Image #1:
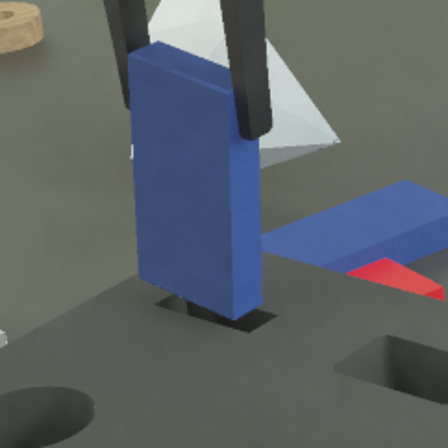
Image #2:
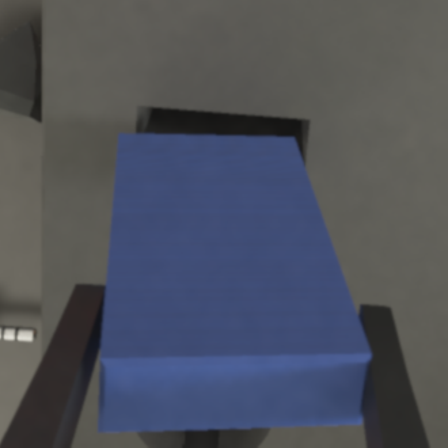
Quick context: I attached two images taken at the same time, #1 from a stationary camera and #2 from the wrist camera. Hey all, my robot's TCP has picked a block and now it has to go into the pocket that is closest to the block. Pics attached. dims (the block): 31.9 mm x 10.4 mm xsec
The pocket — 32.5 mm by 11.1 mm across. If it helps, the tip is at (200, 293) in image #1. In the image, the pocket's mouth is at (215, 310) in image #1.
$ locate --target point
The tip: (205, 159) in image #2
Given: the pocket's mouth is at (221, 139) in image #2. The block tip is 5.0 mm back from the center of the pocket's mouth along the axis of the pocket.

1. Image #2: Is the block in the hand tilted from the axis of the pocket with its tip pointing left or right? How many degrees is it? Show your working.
Tip at (205, 159)
50 mm back along its center line: (227, 329)
If it were straight, that would be at (175, 329)
The difference has a component of 51.5 px right
At about 7.64 px/mm, that's 51.5 / 7.64 = 6.7 mm
Its back end leans asin(6.7 / 50) = 8° that way, so its tip points left
=> 8 degrees left
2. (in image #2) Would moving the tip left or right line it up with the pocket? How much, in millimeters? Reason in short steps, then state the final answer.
Tip at (205, 159), pocket at (221, 139)
Gap along the axis ≈ 5.0 mm
Pushed straight in, it lands at (208, 147)
Its miss has a component of 12.3 px left
Scale that way ≈ 5.3 px/mm
Offset = 12.3 / 5.3 = 2.3 mm
=> 2.3 mm right
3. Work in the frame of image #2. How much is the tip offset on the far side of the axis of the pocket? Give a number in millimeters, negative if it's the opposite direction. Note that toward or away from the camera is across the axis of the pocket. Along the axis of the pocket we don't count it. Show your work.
Image #2: tip at (205, 159), pocket at (221, 139)
Image #1: tip at (200, 293), pocket at (215, 310)
Let g be the gap along the axis, d the offset away from image #2's camera, and s the offset to the right in image #2
s ≈ -2.3 mm
In image #2 it looks 4.0 mm out along the axis: 0.42 g + 0.91 d + 0.01 s = 4.0
In image #1 it looks 4.7 mm out along the axis: 0.9 g - 0.27 d - 0.34 s = 4.7
Solving: g = 5.0 mm, d = 2.1 mm
=> 2.1
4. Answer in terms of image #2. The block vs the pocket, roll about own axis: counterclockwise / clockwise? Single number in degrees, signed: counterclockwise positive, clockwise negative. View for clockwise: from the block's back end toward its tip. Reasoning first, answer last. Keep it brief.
Across its tip, its midline runs from (121, 158) to (287, 161)
Matched to the pocket, that would run from (121, 158) to (287, 161)
So it's rolled about 0°
=> 0
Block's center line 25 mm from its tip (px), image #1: (197, 205)
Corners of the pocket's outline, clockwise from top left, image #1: (153, 304), (183, 287), (279, 315), (248, 333)
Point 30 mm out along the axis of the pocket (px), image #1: (199, 201)
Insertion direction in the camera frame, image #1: [0.05, 0.89, 0.46]
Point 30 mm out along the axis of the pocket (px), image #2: (209, 220)
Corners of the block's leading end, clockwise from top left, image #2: (122, 135), (289, 138), (285, 182), (120, 180)
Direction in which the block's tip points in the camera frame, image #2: [-0.14, -0.32, 0.94]
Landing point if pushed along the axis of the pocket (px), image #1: (203, 311)
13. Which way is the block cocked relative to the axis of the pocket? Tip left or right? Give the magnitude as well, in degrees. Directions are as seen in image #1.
6 degrees left
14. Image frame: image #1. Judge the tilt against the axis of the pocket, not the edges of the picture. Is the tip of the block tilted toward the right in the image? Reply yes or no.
no
